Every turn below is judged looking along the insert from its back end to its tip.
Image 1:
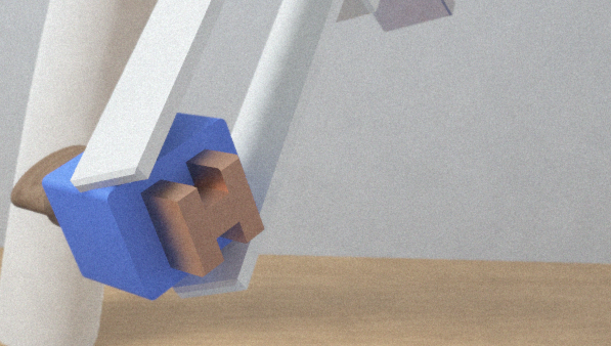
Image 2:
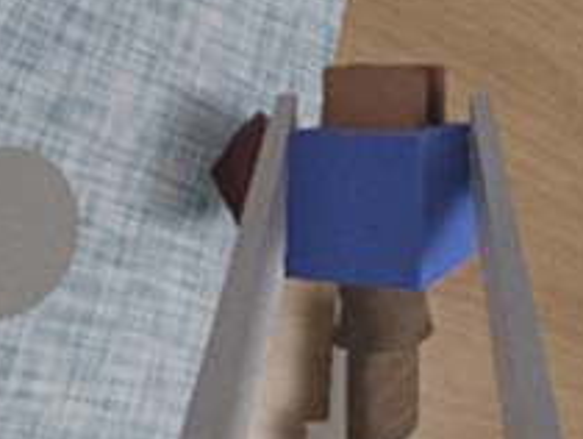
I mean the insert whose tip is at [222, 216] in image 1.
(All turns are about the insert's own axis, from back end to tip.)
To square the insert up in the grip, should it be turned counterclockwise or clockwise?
clockwise
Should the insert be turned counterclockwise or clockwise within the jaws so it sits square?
clockwise
